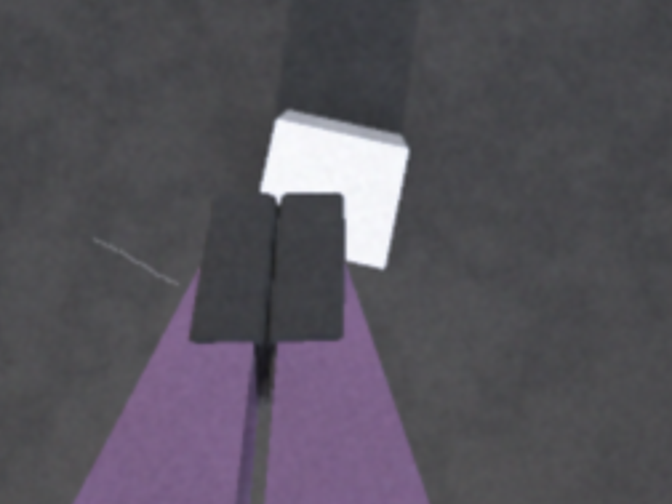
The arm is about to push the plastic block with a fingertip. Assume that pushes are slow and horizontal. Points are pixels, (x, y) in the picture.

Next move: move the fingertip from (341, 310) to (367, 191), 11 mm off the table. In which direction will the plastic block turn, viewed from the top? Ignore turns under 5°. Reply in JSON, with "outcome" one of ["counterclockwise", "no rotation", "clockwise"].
{"outcome": "counterclockwise"}
